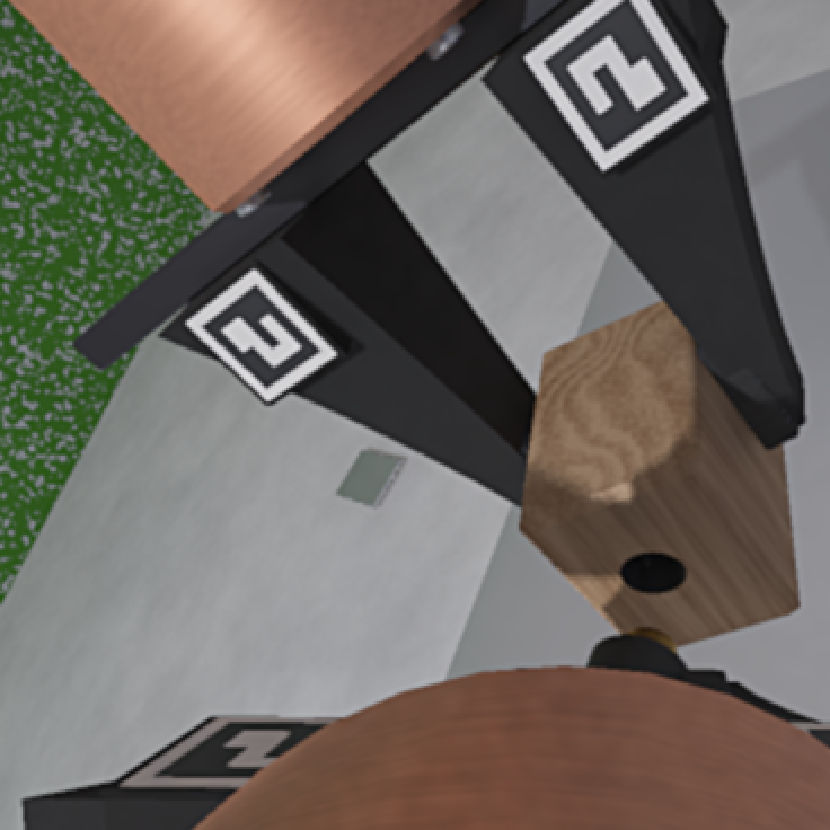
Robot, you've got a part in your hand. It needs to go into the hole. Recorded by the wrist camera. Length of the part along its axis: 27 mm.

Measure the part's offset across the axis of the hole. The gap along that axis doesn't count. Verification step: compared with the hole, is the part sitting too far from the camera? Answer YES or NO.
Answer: YES
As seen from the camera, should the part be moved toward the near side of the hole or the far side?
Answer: near
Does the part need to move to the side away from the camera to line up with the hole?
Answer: No
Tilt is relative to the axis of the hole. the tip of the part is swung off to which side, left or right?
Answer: right
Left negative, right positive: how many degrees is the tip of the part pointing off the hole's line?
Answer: 15°
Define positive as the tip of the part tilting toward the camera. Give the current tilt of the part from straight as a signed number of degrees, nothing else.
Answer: -9
